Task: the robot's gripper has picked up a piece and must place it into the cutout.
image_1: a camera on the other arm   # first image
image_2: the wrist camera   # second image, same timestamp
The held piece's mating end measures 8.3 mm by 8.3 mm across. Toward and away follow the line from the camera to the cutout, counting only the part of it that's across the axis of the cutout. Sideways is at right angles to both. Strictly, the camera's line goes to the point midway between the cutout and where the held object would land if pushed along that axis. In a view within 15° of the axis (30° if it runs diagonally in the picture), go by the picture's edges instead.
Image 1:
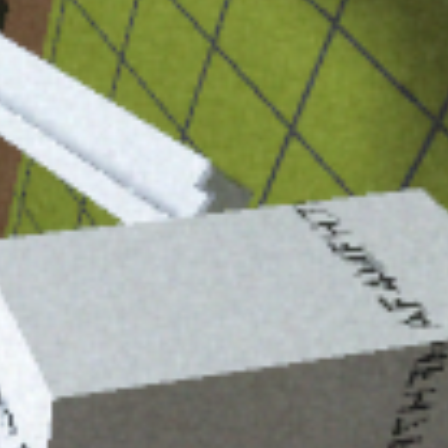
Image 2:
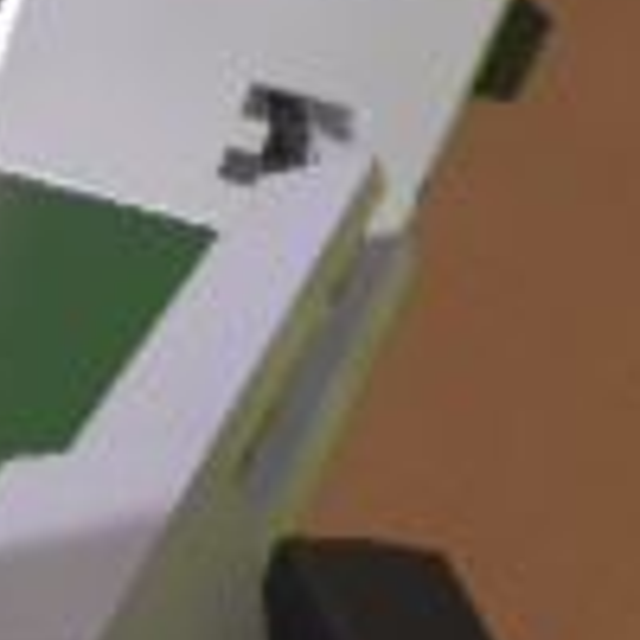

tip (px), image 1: [209, 219]
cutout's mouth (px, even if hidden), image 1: [264, 296]
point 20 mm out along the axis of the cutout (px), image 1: [157, 161]
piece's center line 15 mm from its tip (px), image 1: [94, 144]
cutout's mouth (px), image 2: [290, 145]
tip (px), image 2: [338, 216]
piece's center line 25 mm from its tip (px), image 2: [250, 368]
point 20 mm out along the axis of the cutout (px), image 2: [322, 282]
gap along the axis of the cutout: 12.3 mm
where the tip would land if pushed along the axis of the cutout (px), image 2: [317, 136]
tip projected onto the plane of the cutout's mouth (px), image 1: [280, 307]

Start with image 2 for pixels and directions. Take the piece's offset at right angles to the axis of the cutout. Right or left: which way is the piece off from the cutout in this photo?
It's off to the right.

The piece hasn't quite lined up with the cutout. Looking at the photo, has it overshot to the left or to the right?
It has overshot to the right.

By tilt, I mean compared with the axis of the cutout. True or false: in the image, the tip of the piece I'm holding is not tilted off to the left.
True

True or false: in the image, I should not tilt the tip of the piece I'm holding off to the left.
False

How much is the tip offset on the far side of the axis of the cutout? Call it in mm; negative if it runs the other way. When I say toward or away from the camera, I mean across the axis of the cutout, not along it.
-0.4

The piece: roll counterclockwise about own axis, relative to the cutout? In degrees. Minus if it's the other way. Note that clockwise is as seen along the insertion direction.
+38

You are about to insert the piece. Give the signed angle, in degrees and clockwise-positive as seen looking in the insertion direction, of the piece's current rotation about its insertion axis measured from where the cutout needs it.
-38°

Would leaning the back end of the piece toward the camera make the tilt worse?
Yes
